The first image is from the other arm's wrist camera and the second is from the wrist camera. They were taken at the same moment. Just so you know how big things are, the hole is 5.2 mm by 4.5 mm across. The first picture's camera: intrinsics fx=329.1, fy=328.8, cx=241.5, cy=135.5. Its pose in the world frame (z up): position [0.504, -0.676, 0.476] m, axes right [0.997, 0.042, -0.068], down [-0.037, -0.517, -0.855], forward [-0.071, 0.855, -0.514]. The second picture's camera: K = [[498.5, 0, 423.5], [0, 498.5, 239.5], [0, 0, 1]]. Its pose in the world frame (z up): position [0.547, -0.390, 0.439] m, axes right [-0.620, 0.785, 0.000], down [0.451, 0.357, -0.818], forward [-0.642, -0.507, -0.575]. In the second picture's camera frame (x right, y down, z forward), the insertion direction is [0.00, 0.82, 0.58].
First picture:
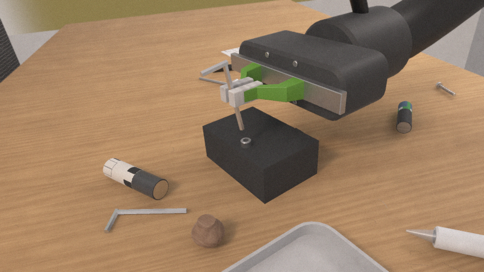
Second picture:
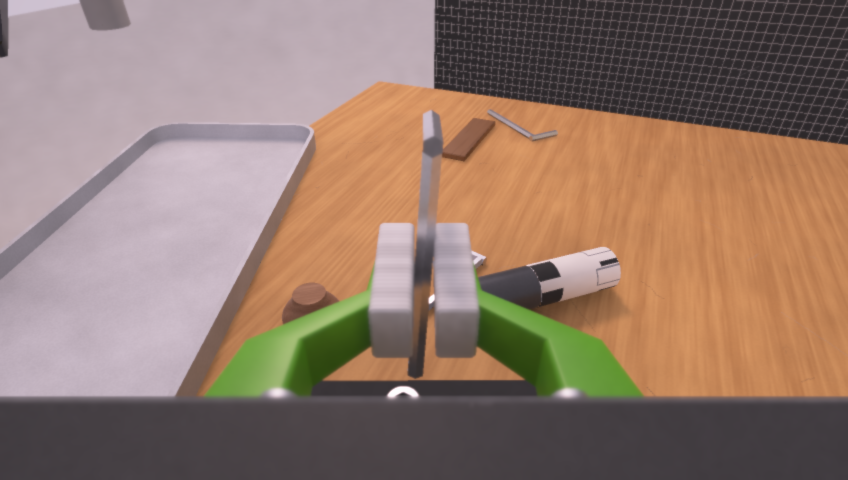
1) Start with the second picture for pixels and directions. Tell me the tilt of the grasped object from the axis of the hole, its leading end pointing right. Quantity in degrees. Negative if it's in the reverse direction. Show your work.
Leading end at (415, 373)
50 mm back along its center line: (429, 181)
If it were straight, that would be at (412, 196)
The difference has a component of 18.9 px right
At about 5.16 px/mm, that's 18.9 / 5.16 = 3.7 mm
Its rear end leans asin(3.7 / 50) = 4° that way, so its leading end points left
Final answer: -4

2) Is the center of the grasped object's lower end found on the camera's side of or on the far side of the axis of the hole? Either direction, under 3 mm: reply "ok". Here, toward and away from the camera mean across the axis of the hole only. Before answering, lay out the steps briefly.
The second picture: leading end at (415, 373), hole at (402, 399)
The first picture: leading end at (242, 129), hole at (245, 140)
Let g be the gap along the axis, d the offset away from the second picture's camera, and s the offset to the right in the second picture
s ≈ 3.2 mm
In the second picture it looks 5.9 mm out along the axis: 0.6 g + 0.8 d - 0.02 s = 5.9
In the first picture it looks 9.1 mm out along the axis: 0.85 g - 0.32 d + 0.42 s = 9.1
Solving: g = 9.3 mm, d = 0.5 mm
Final answer: ok

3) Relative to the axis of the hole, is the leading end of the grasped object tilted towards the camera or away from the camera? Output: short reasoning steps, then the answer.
If it were straight, the grasped object would be seen about 40° from end-on
It's seen about 48° from end-on
Its rear end leans 48 - 40 = 8° away from the camera, so its leading end points towards the camera
Final answer: Towards

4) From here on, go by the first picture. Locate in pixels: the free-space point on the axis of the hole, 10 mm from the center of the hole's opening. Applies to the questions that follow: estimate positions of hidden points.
(245, 129)

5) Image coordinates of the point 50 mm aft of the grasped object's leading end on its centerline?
(227, 73)

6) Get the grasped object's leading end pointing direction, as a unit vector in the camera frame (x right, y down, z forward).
[0.22, 0.82, 0.53]

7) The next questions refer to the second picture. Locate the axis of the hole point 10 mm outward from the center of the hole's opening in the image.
(401, 373)

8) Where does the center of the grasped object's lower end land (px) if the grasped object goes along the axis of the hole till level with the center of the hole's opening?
(415, 397)

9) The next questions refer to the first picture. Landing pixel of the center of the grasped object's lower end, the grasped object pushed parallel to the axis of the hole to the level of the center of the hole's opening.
(242, 138)
